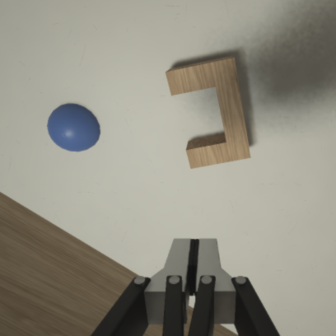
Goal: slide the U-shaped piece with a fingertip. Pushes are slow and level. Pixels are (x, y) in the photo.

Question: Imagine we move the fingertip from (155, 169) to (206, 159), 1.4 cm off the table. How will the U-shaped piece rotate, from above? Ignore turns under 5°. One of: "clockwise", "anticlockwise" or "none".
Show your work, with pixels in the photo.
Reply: In the photo, it goes mostly right.
The center of mass is at (217, 112).
The push's line passes below the center of mass.
Pushing right, below the center of mass, turns it counterclockwise.
Answer: anticlockwise
